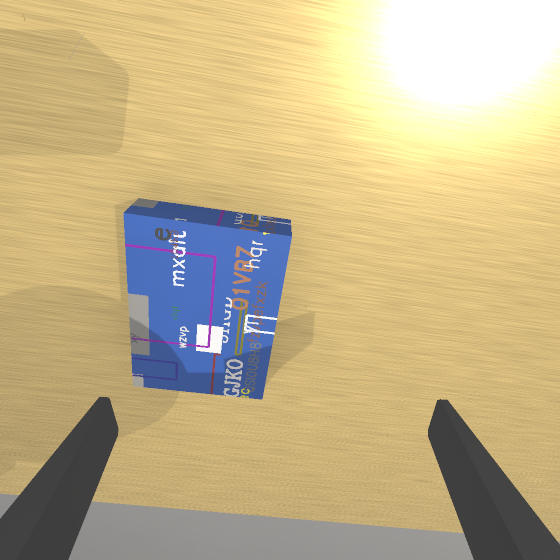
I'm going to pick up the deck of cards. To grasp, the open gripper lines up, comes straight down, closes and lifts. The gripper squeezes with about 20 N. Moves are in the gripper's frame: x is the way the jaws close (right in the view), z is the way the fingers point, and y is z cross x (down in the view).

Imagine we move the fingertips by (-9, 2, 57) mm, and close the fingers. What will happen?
A finger hits the deck of cards on the way in.
